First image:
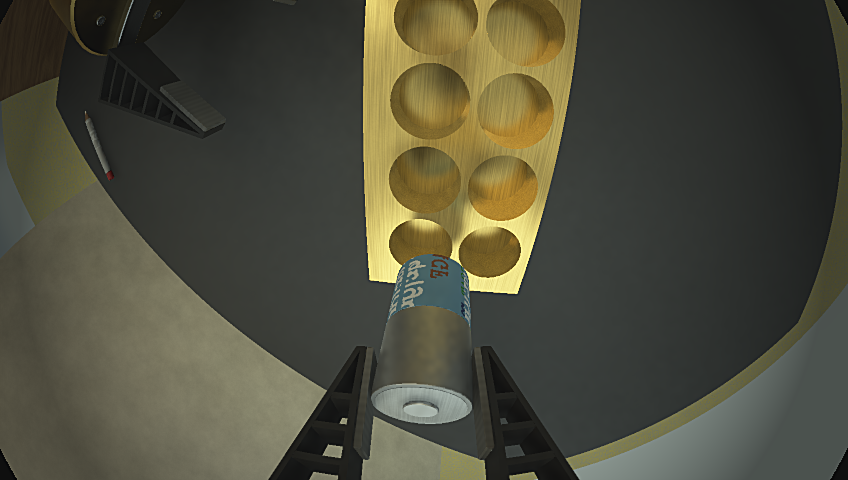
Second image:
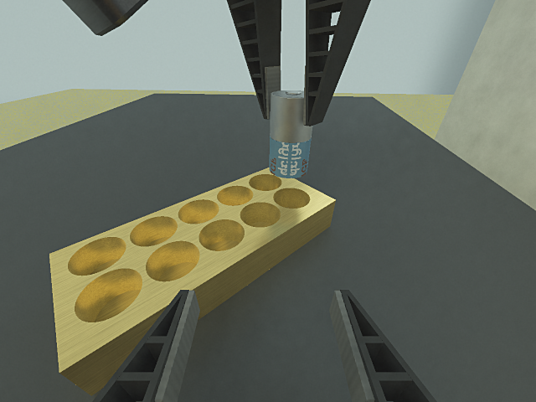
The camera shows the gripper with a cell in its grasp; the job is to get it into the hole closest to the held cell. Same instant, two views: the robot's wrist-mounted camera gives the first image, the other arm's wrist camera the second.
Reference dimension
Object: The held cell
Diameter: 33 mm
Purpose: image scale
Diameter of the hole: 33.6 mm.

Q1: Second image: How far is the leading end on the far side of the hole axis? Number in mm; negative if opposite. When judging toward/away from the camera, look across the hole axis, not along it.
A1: +6.7

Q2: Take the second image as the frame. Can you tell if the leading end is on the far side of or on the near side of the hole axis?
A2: far side

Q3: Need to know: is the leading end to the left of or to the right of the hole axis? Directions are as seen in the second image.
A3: left
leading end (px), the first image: [432, 282]
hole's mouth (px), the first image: [420, 247]
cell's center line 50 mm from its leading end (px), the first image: [423, 379]
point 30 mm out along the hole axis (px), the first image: [414, 285]
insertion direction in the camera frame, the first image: [0.09, -0.54, 0.84]
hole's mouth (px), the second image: [291, 197]
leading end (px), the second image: [288, 169]
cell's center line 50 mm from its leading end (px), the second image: [292, 109]
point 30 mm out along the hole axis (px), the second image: [293, 167]
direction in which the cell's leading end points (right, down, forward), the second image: [-0.01, 0.82, 0.57]
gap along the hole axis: 24.5 mm
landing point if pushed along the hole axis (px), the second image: [286, 193]
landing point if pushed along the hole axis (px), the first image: [435, 251]
